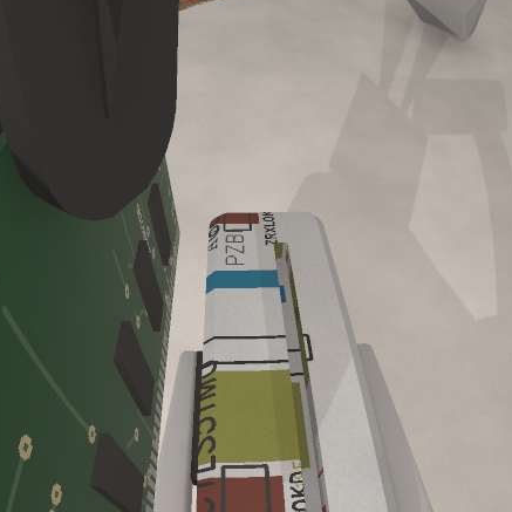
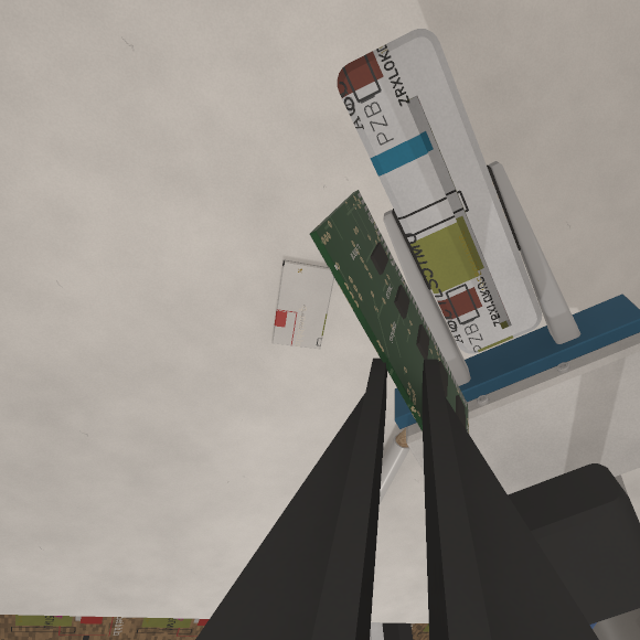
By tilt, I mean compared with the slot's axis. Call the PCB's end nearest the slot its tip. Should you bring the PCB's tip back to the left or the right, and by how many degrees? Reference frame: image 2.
The left, 5°
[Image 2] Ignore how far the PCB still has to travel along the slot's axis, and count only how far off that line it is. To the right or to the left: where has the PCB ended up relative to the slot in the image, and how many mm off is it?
To the left, 21 mm
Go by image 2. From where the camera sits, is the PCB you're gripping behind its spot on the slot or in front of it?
Behind
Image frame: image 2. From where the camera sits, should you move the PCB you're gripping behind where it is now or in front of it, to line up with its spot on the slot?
In front
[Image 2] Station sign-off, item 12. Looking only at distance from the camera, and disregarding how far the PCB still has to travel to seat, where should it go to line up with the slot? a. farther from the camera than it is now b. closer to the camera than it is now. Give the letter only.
b
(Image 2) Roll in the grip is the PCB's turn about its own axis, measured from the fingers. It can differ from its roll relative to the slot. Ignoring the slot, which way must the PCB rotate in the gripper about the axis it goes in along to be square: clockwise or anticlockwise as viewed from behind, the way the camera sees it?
clockwise
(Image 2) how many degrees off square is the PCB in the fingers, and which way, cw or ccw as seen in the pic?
28° ccw
